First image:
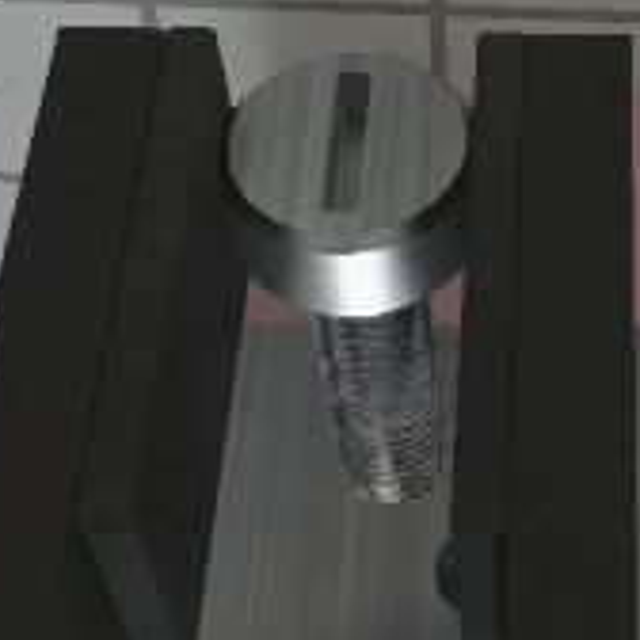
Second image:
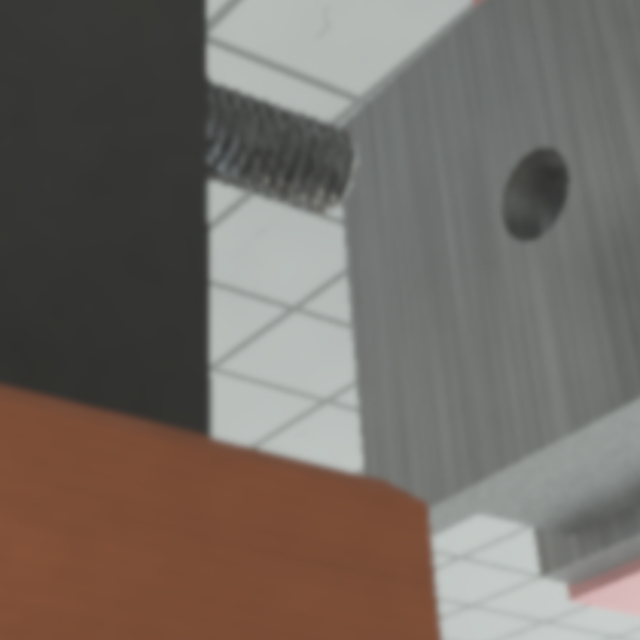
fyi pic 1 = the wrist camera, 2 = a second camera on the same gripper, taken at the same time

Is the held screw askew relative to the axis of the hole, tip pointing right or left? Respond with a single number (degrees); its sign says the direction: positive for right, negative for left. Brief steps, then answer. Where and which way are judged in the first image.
Tip at (394, 460)
20 mm back along its center line: (361, 238)
If it were straight, that would be at (361, 238)
The difference has a component of 0.0 px right
At about 21.94 px/mm, that's 0.0 / 21.94 = 0.0 mm
Its back end leans asin(0.0 / 20) = 0° that way
So: 0

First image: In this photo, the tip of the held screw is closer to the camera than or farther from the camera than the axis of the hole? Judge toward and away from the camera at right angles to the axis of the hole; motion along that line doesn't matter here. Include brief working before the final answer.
The first image: tip at (394, 460), hole at (487, 569)
The second image: tip at (333, 172), hole at (534, 194)
Let g be the gap along the axis, d the offset away from the first image's camera, and s the offset to the right in the first image
s ≈ -4.6 mm
In the first image it looks 6.3 mm out along the axis: 0.46 g + 0.89 d + 0.04 s = 6.3
In the second image it looks 12.1 mm out along the axis: 0.79 g + 0.48 d - 0.39 s = 12.1
Solving: g = 12.6 mm, d = 0.8 mm
So: farther
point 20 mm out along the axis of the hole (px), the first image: (474, 390)
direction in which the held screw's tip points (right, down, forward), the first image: [-0.02, 0.59, 0.81]
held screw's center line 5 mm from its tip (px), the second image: (267, 150)
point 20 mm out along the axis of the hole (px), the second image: (277, 101)
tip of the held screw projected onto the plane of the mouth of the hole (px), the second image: (487, 225)
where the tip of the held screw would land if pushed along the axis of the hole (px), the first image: (409, 566)

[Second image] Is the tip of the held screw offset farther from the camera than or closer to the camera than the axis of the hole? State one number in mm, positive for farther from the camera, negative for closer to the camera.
+3.6

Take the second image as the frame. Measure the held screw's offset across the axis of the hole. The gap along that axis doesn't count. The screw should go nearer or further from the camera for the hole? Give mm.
Nearer, 3.6 mm.
